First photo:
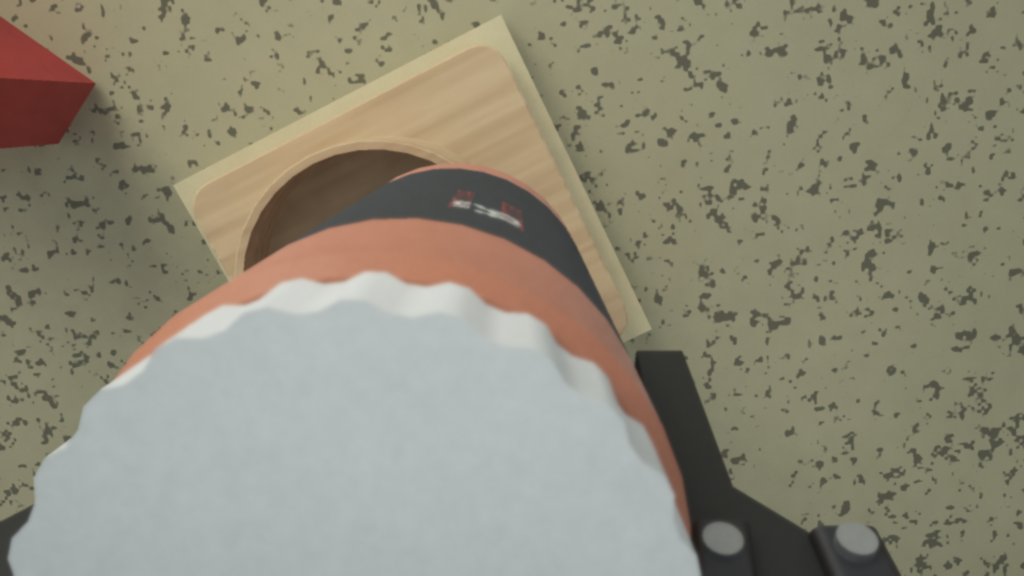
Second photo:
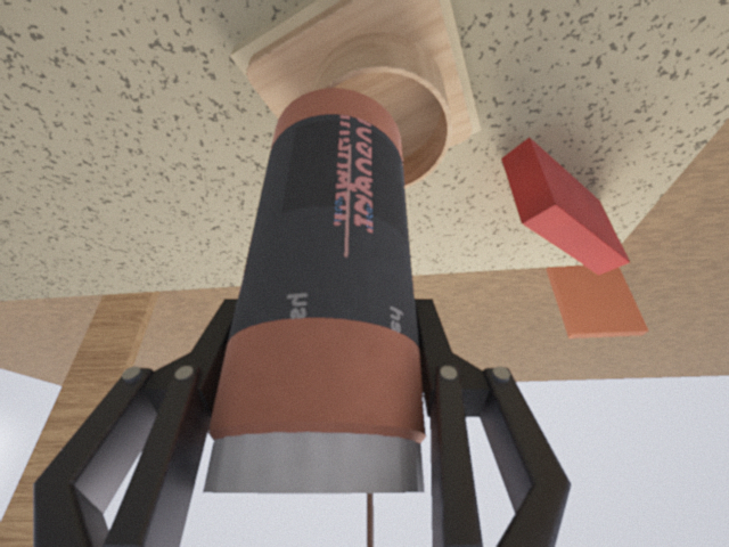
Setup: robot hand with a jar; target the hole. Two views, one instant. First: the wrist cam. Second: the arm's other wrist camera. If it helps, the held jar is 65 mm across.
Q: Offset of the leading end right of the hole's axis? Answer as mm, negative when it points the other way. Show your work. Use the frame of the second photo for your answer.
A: Leading end at x=338, y=147, hole at x=378, y=141
Gap along the axis ≈ 4.2 mm
Pushed straight in, it lands at x=338, y=141
Its miss has a component of 39.8 px left
Scale that way ≈ 1.89 px/mm
Offset = 39.8 / 1.89 = 21.1 mm
Answer: -21.1

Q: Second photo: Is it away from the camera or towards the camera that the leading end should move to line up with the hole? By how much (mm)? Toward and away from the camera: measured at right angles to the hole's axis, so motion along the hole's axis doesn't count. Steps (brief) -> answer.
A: The second photo: leading end at x=338, y=147, hole at x=378, y=141
The first photo: leading end at x=457, y=288, hole at x=378, y=286
Let g be the gap along the axis, d the offset away from the second photo's camera, and s the offset to the right in the second photo
s ≈ -21.0 mm
In the second photo it looks 1.7 mm out along the axis: 0.6 g + 0.79 d + 0.07 s = 1.7
In the first photo it looks -11.3 mm out along the axis: 0.25 g - 0.79 d + 0.56 s = -11.3
Solving: g = 4.3 mm, d = 0.8 mm
Answer: towards, 0.8 mm

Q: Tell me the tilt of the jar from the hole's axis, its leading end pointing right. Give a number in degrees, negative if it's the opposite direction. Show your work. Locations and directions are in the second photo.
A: Leading end at x=338, y=147
50 mm back along its center line: x=333, y=220
If it were straight, that would be at x=333, y=220
The difference has a component of 0.0 px left
At about 2.25 px/mm, that's 0.0 / 2.25 = 0.0 mm
Its rear end leans asin(0.0 / 50) = 0° that way
Answer: 0

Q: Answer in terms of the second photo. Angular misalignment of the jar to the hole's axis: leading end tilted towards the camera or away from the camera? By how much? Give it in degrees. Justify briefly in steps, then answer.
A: If it were straight, the jar would be seen about 38° from end-on
It's seen about 38° from end-on
Its rear end leans 38 - 38 = 0°
Answer: 0°

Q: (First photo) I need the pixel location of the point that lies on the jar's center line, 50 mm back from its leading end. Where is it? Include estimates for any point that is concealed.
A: x=442, y=339

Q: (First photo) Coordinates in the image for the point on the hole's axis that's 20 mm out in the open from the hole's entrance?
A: x=366, y=303

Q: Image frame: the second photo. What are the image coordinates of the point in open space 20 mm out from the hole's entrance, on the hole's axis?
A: x=379, y=167

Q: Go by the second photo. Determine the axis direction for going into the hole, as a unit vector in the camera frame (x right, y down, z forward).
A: [0.00, -0.85, 0.53]

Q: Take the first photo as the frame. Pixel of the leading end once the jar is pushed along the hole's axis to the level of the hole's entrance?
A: x=458, y=285
